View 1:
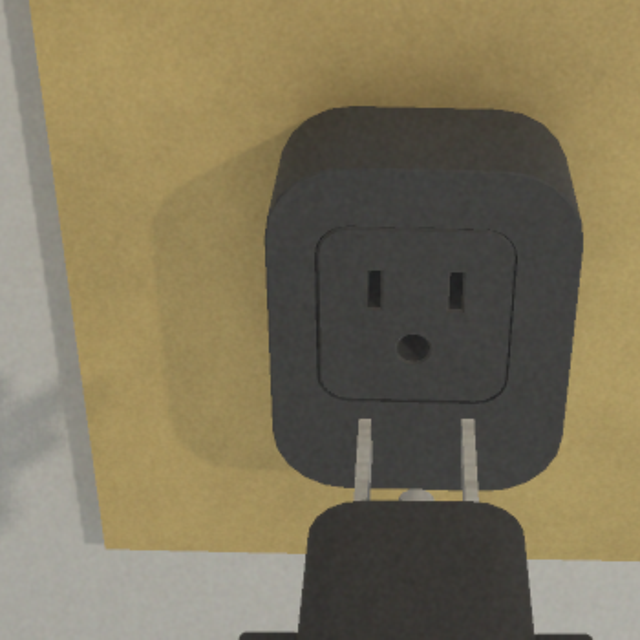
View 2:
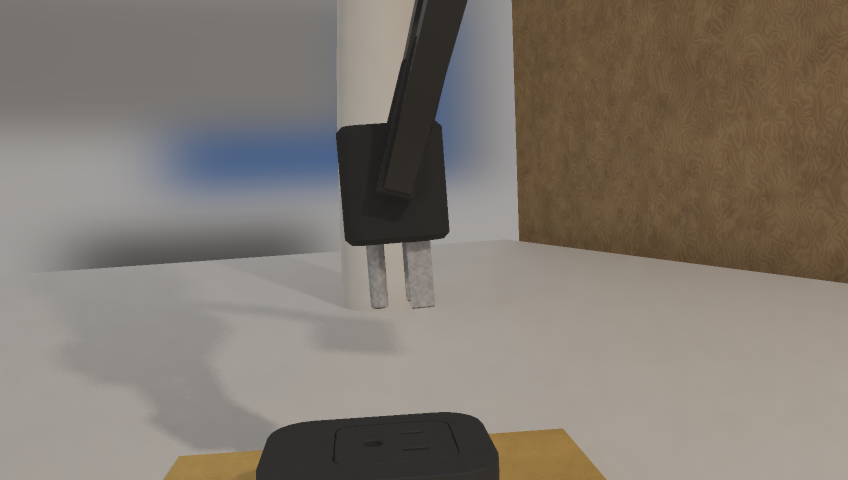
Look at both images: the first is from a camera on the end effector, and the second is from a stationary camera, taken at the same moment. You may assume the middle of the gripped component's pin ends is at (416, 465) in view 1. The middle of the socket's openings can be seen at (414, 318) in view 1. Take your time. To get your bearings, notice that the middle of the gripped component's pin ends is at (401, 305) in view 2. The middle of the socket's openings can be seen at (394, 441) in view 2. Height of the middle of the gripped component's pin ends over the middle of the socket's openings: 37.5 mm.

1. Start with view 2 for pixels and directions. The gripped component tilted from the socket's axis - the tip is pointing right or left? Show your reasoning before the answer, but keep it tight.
Tip at (401, 305)
30 mm back along its center line: (392, 194)
If it were straight, that would be at (396, 194)
The difference has a component of 4.1 px left
At about 3.74 px/mm, that's 4.1 / 3.74 = 1.1 mm
Its rear end leans asin(1.1 / 30) = 2° that way, so its tip points right
Answer: Right

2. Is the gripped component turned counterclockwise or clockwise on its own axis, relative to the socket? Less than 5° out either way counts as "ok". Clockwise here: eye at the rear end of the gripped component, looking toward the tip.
ok

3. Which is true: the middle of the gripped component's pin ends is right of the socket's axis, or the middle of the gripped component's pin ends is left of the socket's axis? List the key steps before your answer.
Tip at (401, 305), socket at (394, 441)
Gap along the axis ≈ 37.5 mm
Pushed straight in, it lands at (407, 440)
Its miss has a component of 13.1 px right
Scale that way ≈ 3.64 px/mm
Offset = 13.1 / 3.64 = 3.6 mm
Answer: Right

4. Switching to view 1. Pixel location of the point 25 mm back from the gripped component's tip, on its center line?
(415, 629)

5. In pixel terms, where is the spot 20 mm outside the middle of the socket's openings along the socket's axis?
(413, 400)

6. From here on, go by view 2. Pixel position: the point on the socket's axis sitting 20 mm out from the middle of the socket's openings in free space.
(391, 369)

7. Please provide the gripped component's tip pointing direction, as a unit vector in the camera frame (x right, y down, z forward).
[0.08, 0.99, 0.08]

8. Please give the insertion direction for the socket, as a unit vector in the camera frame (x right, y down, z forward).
[0.04, 1.00, 0.08]

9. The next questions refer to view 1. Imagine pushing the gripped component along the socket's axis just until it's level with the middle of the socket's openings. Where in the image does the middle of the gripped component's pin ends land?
(416, 299)

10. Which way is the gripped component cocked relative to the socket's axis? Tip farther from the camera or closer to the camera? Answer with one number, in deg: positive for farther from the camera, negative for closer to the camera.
-2
